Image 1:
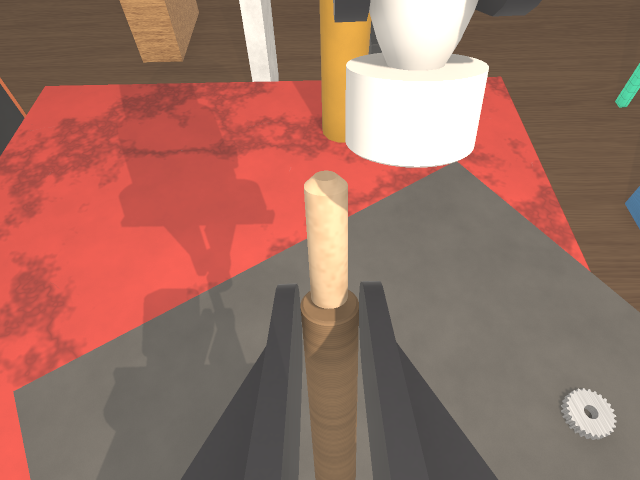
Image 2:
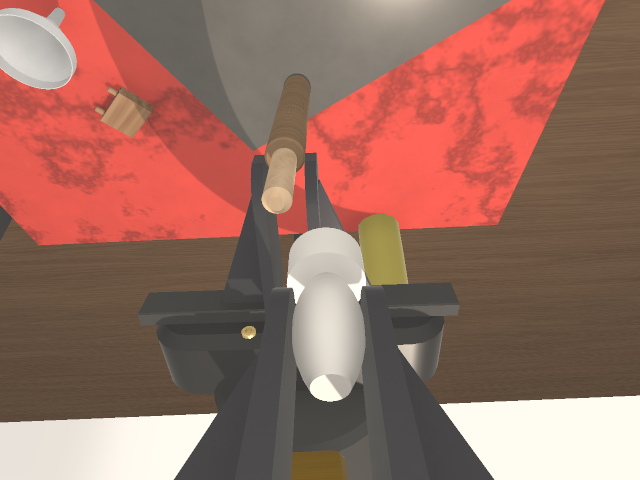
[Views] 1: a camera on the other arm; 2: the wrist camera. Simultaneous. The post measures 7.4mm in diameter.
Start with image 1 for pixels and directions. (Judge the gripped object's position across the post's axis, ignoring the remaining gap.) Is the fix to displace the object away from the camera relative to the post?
Yes

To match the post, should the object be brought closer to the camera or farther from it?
Farther

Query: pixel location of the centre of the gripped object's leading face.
(408, 142)

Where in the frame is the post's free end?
(325, 175)

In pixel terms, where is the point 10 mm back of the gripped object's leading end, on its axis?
(415, 63)

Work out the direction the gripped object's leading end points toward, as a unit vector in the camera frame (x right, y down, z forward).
[0.02, 0.83, 0.55]

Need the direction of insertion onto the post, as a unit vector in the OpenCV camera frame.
[0.04, 0.83, 0.56]

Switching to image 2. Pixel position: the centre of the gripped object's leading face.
(325, 257)

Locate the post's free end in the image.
(276, 204)

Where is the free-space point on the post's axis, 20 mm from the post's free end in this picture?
(267, 253)

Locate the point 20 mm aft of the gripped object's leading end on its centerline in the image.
(327, 318)

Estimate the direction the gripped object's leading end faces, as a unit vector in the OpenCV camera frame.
[-0.02, -0.54, 0.84]

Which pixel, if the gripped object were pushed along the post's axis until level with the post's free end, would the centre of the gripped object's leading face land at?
(324, 236)

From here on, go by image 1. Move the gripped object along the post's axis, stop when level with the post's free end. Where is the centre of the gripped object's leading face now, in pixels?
(403, 201)
